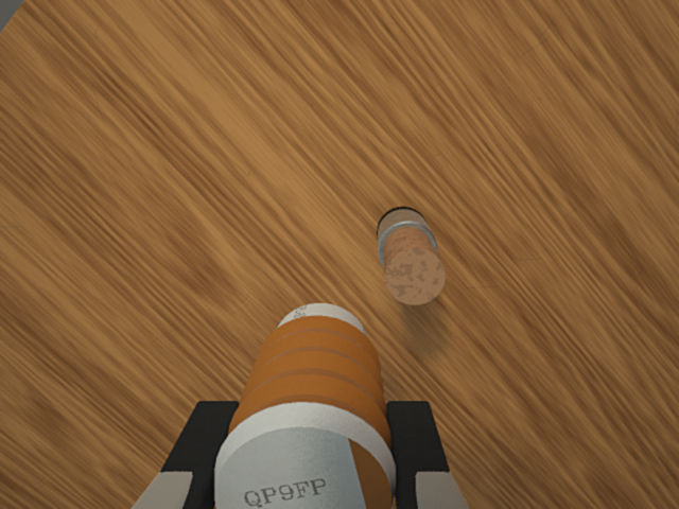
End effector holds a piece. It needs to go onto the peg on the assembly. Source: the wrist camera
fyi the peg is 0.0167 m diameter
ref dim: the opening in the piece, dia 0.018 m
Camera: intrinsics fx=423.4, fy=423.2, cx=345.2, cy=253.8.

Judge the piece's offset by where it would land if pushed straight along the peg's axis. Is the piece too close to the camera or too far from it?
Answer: Too far

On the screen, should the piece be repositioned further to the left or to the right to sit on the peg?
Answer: It should be repositioned further to the right.

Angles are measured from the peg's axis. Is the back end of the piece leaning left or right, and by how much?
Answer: Right, 3.8°

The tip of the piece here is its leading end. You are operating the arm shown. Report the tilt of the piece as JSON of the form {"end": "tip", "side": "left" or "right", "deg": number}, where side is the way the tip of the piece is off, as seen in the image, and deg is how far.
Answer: {"end": "tip", "side": "left", "deg": 3.8}
